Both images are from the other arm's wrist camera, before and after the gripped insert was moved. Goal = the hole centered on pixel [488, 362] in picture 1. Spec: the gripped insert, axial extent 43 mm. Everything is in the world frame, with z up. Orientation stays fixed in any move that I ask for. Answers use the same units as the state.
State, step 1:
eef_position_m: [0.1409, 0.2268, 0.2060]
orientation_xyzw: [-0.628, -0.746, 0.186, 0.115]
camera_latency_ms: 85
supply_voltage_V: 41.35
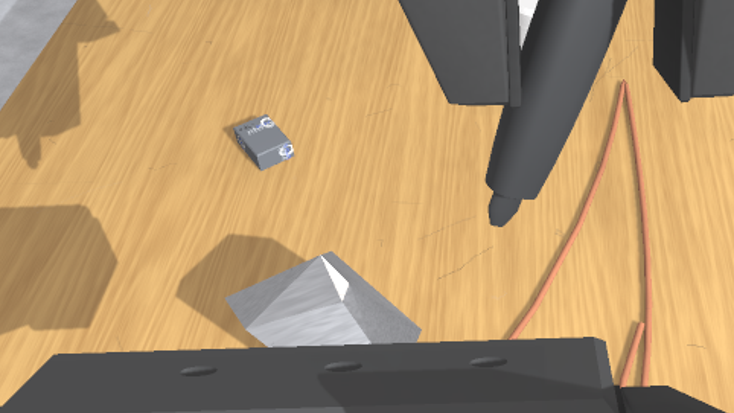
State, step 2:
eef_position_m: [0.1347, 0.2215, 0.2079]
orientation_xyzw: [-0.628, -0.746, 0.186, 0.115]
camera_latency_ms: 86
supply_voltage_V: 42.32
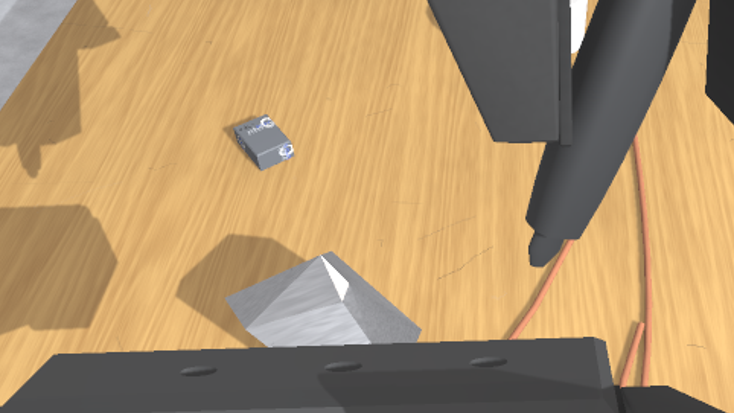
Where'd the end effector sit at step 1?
[0.1409, 0.2268, 0.2060]
